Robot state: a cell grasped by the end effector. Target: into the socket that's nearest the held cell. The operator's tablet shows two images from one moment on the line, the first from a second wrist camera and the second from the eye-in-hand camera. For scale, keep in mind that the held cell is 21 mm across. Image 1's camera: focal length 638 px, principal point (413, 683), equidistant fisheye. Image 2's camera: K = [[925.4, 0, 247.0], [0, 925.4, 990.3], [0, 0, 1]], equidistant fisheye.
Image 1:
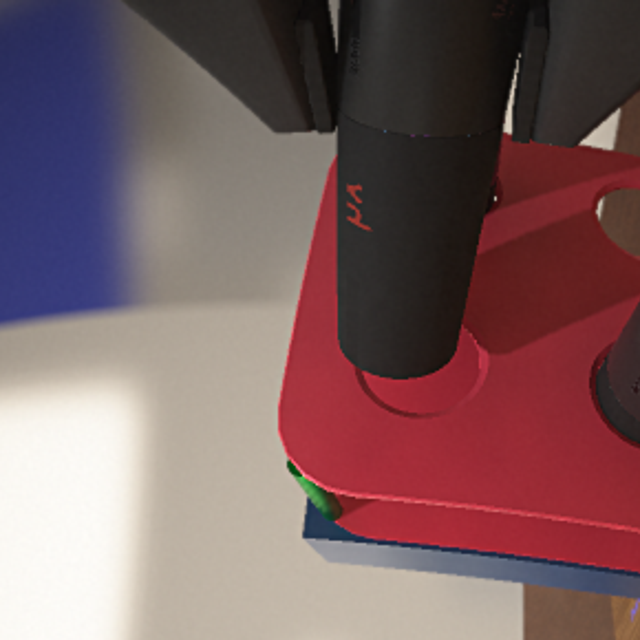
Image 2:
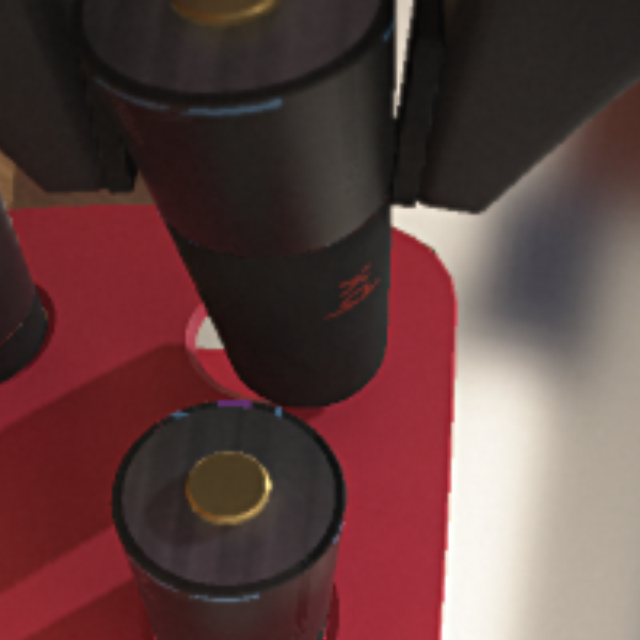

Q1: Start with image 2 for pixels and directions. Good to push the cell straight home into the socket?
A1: No. Swing the cell's back end 5° to the right and 17° further from the camera, pivoting on its tip. Move the cell 4.1 mm to the left and 2.6 mm further from the camera. Then slide it straight in.
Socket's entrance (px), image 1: (421, 358)
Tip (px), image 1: (398, 337)
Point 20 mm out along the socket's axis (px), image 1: (419, 300)
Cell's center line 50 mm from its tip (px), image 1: (424, 78)
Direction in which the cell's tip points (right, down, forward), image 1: [-0.08, 0.24, 0.97]
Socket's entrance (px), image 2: (275, 336)
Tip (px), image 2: (306, 338)
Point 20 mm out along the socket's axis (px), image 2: (275, 240)
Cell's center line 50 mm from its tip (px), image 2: (264, 138)
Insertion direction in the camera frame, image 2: [0.02, -0.04, 1.00]
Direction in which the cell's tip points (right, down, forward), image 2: [0.13, -0.32, 0.94]
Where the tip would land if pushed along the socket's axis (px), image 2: (305, 351)
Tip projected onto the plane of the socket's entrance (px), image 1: (398, 345)
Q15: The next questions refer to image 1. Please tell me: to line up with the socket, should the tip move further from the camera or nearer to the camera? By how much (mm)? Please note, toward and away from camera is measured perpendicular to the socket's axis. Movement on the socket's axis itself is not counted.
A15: Nearer, 2.9 mm
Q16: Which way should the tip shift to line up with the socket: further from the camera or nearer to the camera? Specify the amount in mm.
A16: Nearer, 2.9 mm
